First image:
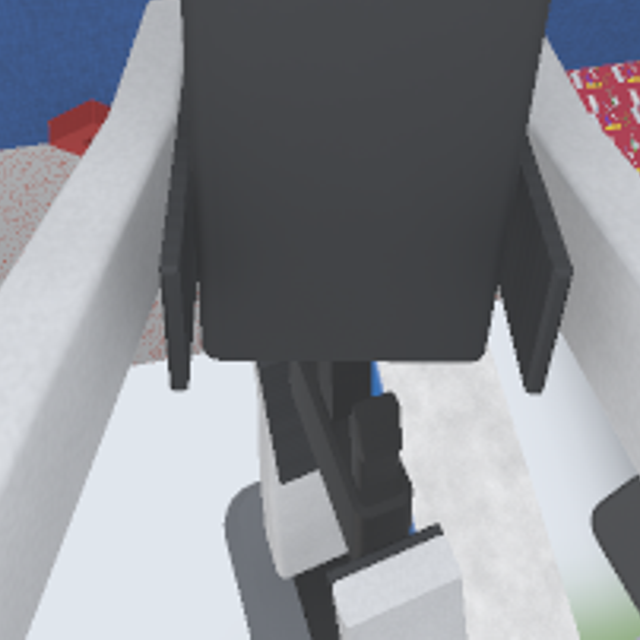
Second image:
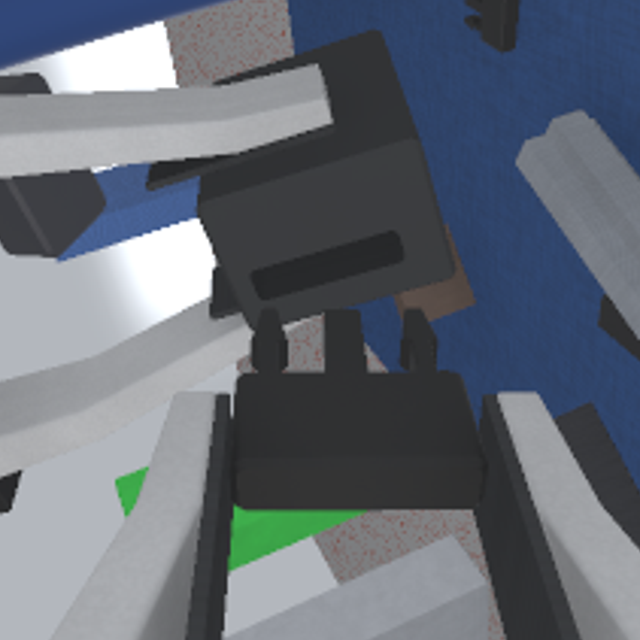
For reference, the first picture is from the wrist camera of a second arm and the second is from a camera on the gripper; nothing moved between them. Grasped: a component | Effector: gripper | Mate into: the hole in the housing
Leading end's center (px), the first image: (344, 334)
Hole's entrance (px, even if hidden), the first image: (298, 222)
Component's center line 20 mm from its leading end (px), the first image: (345, 411)
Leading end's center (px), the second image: (340, 324)
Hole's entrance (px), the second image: (327, 266)
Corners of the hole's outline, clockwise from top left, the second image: (247, 272), (397, 228), (407, 260), (260, 302)
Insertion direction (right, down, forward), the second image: [-0.02, -0.55, 0.84]
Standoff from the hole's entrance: 28.1 mm
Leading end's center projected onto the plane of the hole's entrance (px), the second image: (328, 232)
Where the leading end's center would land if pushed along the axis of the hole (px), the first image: (352, 207)
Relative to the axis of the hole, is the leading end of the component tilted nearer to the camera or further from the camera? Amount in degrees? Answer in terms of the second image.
2.6° further
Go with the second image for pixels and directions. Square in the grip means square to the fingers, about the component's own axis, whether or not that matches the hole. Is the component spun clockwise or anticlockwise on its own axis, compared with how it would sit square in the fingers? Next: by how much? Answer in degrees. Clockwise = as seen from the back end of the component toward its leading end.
0.0°
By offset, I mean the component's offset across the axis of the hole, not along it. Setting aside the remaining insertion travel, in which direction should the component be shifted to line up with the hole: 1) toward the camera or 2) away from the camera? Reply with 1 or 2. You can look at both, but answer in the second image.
2
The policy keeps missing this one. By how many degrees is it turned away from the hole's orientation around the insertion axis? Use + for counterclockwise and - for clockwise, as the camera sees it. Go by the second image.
-18.3°
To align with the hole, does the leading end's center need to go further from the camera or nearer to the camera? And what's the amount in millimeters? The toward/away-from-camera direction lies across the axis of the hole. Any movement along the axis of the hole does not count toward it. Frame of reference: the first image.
3.3 mm nearer
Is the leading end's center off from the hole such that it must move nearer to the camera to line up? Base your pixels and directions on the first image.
Yes
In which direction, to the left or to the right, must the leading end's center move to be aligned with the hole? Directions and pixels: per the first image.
Left
